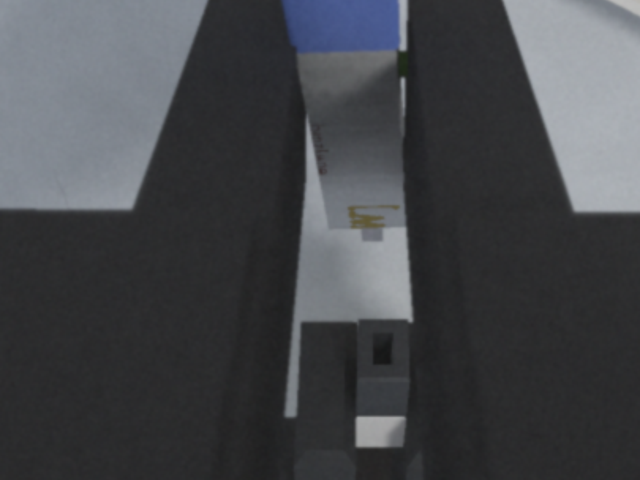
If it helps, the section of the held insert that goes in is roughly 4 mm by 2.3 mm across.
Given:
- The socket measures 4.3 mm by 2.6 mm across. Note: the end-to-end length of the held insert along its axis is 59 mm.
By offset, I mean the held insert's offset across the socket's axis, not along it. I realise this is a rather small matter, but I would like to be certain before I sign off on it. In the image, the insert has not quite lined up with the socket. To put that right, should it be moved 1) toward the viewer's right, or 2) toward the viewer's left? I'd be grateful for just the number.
1
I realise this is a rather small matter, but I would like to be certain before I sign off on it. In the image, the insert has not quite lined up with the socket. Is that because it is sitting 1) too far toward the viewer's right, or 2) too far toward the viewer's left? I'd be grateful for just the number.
2
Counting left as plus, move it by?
-2 mm
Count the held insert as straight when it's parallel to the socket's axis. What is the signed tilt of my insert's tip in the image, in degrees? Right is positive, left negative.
4°
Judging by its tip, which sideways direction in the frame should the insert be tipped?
Left
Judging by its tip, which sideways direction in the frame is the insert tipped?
Right
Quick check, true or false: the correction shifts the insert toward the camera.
True
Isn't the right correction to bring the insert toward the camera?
Yes
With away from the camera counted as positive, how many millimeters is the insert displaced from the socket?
2 mm
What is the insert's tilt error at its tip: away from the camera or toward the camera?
The tip is off by 5° away from the camera.
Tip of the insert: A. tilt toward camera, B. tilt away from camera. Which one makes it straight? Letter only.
A
